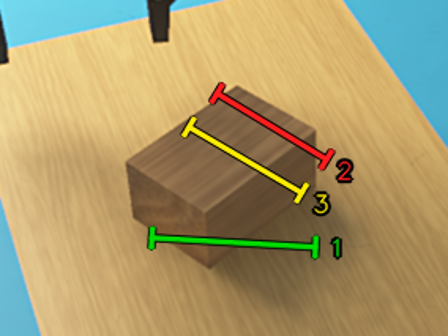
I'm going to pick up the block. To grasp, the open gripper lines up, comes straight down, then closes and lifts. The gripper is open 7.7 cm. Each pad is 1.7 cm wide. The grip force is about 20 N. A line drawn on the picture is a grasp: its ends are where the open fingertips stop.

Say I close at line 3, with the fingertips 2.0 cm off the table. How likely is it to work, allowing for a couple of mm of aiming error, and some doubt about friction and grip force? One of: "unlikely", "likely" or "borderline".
likely
